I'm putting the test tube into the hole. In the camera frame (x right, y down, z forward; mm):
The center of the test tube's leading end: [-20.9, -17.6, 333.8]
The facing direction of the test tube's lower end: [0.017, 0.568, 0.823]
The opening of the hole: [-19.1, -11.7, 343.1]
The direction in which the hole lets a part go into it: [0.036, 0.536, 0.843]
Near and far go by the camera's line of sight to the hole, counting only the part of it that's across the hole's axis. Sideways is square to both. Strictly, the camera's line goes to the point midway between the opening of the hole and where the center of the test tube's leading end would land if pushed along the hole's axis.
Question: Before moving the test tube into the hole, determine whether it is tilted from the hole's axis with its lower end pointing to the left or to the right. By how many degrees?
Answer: 1.4° left
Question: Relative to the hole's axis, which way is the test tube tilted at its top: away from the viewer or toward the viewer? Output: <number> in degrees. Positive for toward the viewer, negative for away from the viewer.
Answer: -1.9
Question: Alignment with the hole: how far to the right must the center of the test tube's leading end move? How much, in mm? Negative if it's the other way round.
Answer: 1.5
